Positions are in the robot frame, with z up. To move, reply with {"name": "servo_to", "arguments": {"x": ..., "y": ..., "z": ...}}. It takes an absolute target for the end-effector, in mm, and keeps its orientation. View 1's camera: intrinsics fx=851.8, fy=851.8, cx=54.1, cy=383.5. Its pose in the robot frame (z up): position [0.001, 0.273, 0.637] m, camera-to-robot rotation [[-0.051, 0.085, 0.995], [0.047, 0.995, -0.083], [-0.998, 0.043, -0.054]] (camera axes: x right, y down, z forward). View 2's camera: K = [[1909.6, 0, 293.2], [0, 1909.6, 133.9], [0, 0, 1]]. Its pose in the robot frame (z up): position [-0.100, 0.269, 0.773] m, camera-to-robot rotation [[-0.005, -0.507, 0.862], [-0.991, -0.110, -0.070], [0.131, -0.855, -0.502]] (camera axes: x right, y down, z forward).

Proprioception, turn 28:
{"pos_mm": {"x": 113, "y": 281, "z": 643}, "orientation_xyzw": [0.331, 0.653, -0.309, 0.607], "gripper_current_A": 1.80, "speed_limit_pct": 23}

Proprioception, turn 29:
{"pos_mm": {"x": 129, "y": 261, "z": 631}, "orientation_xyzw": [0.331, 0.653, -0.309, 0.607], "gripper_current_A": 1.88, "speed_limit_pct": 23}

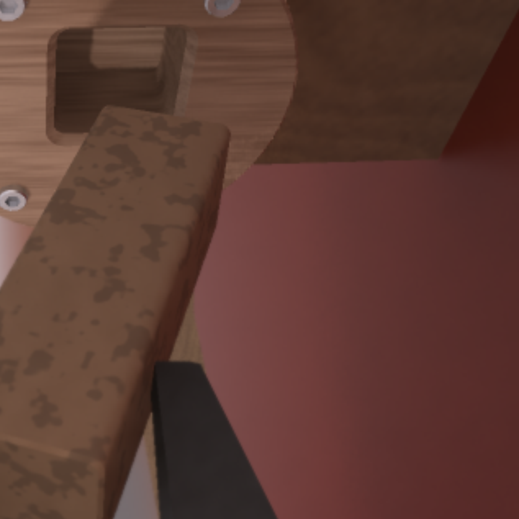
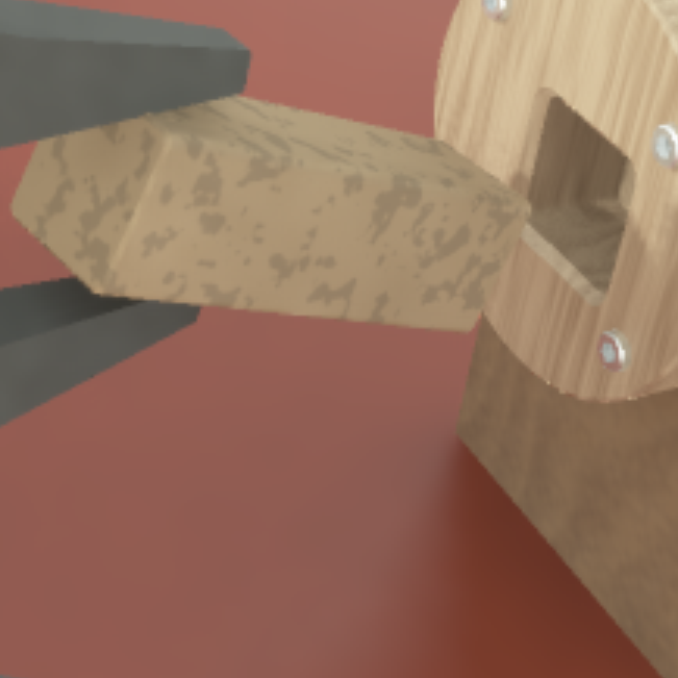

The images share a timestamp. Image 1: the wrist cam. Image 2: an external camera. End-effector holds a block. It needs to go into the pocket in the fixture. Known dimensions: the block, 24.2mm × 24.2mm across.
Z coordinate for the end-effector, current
631

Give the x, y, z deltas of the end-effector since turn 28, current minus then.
{"x": 16, "y": -20, "z": -12}

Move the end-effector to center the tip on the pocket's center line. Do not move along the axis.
{"name": "servo_to", "arguments": {"x": 126, "y": 259, "z": 637}}
